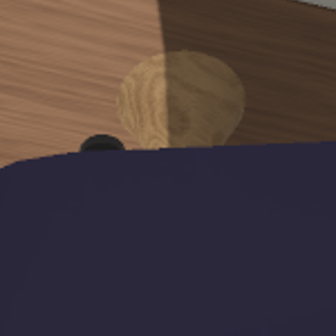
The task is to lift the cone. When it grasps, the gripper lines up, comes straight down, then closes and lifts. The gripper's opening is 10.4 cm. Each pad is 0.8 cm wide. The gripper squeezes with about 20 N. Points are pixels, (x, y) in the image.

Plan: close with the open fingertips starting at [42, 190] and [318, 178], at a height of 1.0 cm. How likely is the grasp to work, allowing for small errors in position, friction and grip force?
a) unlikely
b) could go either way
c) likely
a
